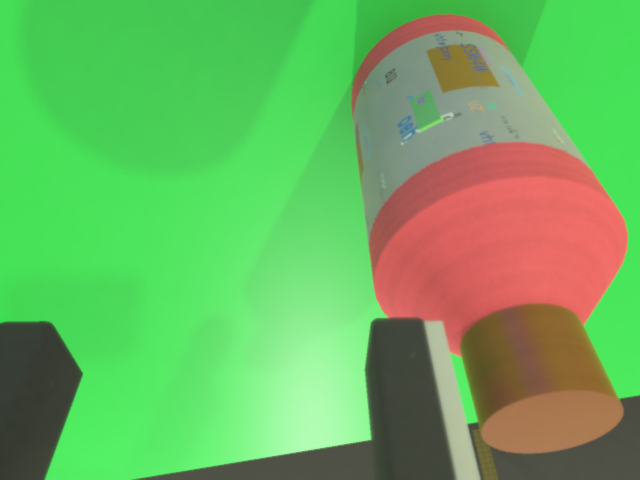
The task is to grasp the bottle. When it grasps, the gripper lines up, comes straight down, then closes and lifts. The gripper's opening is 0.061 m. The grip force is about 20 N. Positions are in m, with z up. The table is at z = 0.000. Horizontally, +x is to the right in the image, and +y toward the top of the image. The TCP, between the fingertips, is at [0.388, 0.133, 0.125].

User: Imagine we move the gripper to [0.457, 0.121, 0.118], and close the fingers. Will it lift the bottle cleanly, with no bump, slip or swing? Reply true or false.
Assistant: true

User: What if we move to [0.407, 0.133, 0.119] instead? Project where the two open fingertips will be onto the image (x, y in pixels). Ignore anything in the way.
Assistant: [166, 323] and [450, 321]

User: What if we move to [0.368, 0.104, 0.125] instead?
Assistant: [30, 416] and [280, 413]
